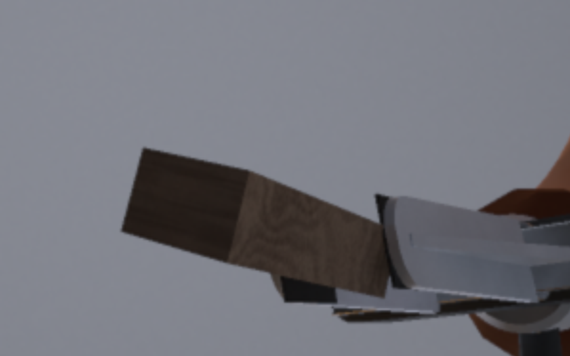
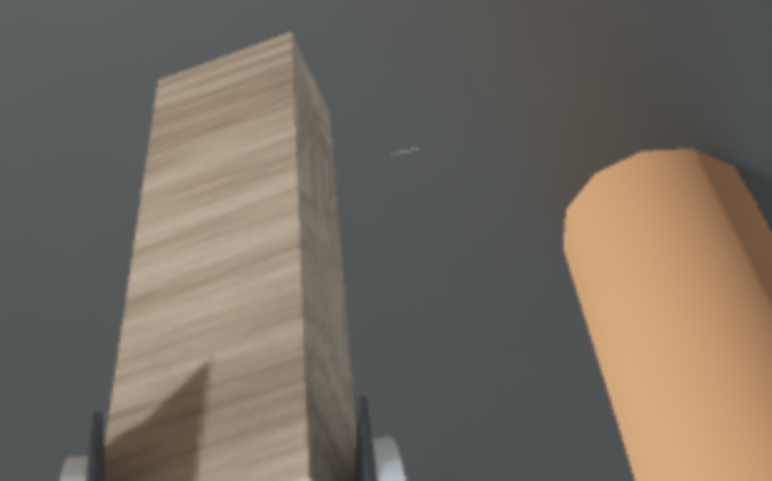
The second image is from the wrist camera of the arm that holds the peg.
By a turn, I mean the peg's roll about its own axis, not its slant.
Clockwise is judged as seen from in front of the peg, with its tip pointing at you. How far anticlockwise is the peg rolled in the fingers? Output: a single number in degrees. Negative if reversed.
-22
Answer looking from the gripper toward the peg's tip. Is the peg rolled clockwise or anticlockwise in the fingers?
Anticlockwise
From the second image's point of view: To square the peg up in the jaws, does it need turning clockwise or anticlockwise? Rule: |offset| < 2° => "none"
Clockwise
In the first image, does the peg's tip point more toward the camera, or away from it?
Toward
